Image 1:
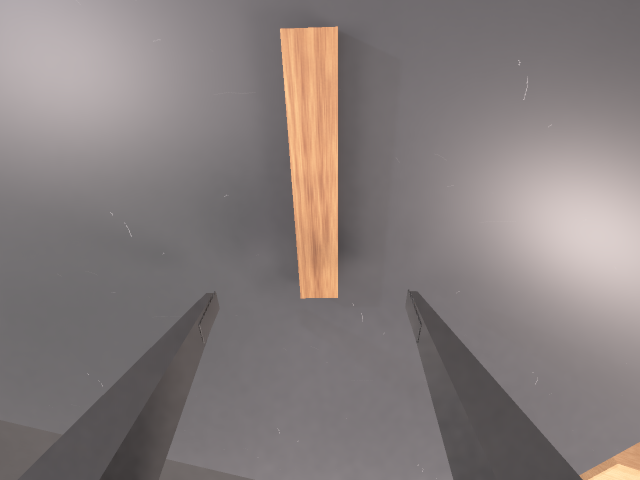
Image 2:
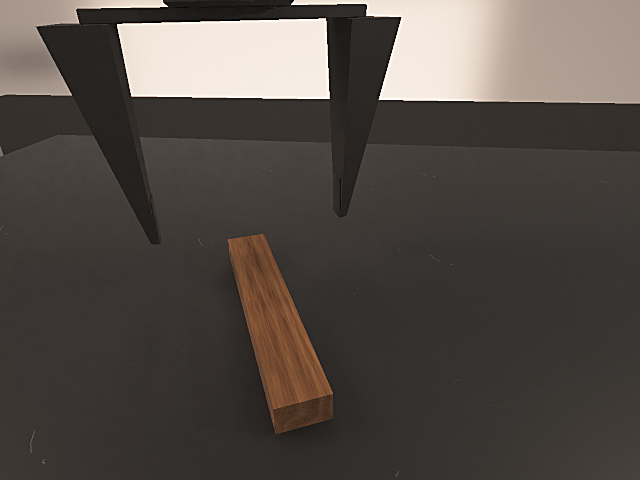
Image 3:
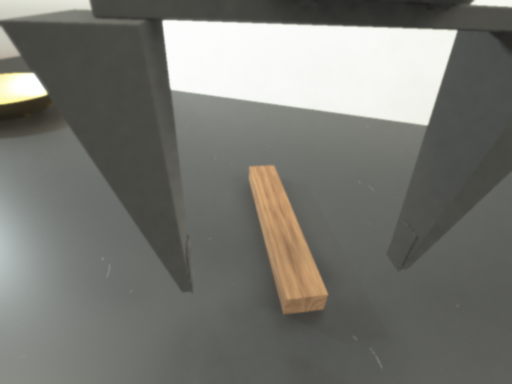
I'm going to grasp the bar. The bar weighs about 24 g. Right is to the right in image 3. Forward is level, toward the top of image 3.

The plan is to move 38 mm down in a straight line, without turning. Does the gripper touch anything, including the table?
Yes.
